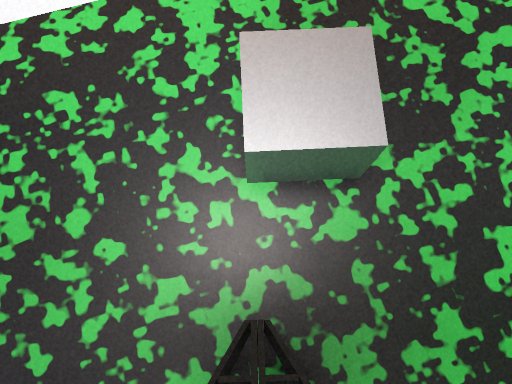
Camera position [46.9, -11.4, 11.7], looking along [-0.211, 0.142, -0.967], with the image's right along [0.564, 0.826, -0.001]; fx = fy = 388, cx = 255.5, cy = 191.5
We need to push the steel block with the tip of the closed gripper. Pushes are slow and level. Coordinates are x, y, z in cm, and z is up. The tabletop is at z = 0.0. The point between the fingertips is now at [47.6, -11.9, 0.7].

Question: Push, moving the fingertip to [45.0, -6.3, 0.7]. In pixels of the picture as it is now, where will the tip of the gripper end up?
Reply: [359, 143]

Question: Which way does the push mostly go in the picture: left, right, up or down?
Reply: up

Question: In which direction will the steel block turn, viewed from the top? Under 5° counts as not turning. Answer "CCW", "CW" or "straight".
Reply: CCW
